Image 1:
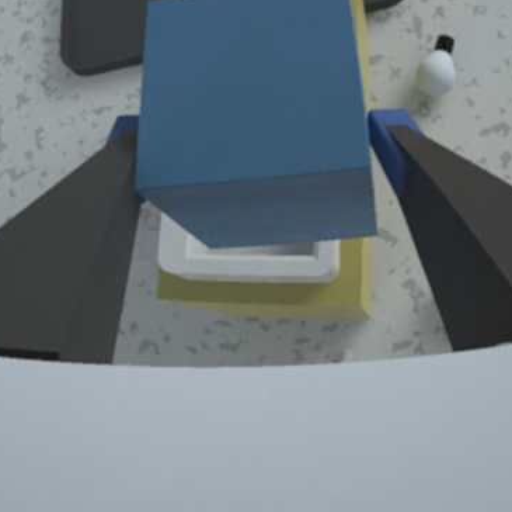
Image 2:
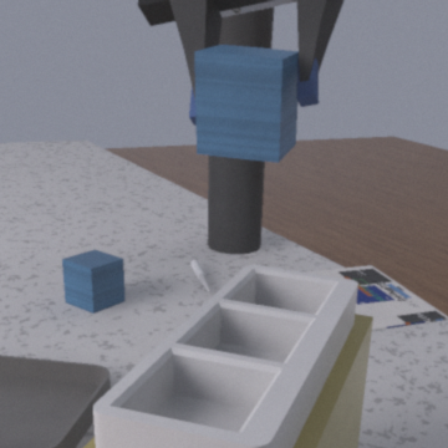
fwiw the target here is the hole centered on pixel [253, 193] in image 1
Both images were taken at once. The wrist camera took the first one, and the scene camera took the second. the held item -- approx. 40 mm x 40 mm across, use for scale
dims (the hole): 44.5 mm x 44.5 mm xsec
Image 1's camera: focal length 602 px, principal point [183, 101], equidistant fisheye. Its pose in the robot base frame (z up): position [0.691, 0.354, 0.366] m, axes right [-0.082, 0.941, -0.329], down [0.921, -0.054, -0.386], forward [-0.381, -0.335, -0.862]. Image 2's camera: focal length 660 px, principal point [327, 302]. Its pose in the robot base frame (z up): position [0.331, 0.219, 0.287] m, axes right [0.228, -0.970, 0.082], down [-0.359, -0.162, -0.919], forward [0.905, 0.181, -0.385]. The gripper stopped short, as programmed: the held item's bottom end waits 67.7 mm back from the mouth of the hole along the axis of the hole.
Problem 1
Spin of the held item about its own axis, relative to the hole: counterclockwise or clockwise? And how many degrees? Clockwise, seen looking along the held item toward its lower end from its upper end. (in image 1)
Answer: counterclockwise, 4°

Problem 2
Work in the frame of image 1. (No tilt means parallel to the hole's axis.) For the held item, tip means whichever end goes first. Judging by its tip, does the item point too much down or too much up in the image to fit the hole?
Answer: down

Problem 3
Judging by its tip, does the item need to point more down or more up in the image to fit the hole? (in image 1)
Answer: up

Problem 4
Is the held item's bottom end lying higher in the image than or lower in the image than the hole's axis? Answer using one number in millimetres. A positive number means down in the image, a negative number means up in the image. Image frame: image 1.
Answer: 12.2

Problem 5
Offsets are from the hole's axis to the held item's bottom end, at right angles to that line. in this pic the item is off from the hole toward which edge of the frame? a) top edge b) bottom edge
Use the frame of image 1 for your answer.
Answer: b

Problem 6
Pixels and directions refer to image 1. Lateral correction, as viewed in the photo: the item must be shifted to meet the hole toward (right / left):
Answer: Left

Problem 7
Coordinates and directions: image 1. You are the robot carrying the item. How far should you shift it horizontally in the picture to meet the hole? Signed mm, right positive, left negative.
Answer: -24.1 mm
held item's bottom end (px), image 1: [289, 163]
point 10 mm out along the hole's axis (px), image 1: [247, 186]
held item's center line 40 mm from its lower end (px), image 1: [253, 88]
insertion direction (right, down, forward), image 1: [0.33, 0.39, 0.86]
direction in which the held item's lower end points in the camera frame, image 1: [0.32, 0.44, 0.84]
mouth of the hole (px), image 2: [283, 289]
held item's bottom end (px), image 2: [248, 149]
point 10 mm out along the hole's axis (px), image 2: [284, 271]
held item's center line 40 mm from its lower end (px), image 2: [249, 64]
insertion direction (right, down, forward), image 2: [-0.08, 0.92, 0.39]
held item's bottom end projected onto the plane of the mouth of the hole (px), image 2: [244, 275]
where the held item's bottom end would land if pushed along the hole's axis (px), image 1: [321, 220]

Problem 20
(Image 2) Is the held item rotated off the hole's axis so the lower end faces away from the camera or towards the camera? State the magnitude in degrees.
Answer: away, 3°

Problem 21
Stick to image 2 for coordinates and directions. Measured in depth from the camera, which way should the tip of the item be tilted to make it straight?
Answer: Toward the camera
